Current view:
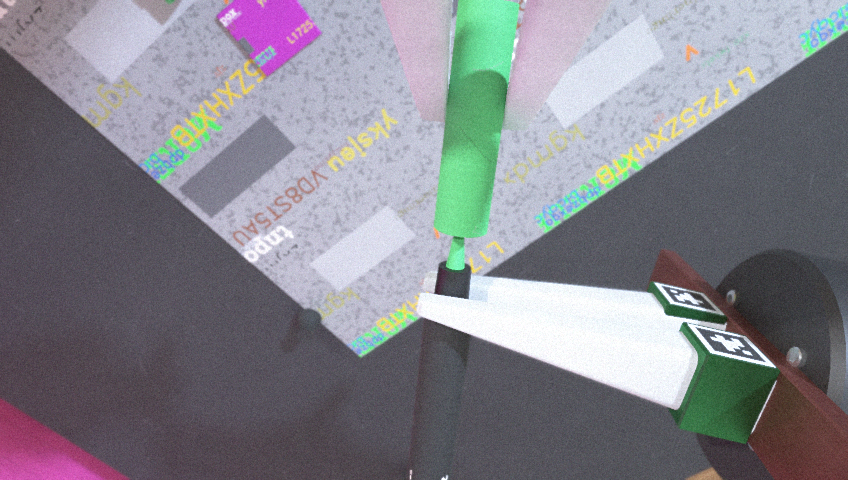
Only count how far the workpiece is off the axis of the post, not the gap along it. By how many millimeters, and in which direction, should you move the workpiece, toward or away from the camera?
5 mm away from the camera
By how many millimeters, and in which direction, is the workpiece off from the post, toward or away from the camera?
5 mm toward the camera
